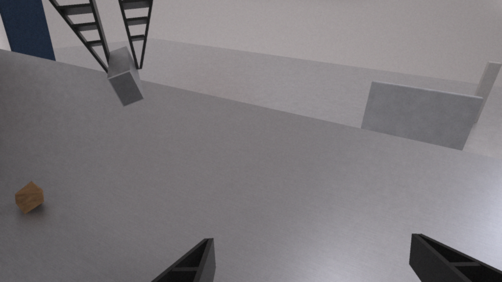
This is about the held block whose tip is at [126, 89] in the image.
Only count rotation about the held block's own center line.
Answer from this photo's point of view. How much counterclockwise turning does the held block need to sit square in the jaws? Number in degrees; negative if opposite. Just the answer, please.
-11.4
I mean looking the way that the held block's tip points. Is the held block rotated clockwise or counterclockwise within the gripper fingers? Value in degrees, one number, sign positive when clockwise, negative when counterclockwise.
11.4
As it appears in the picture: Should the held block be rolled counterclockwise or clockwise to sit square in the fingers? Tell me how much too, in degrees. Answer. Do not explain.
clockwise, 11.4 degrees
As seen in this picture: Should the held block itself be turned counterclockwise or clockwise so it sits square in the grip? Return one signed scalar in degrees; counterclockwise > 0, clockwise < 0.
-11.4
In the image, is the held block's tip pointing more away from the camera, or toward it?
toward
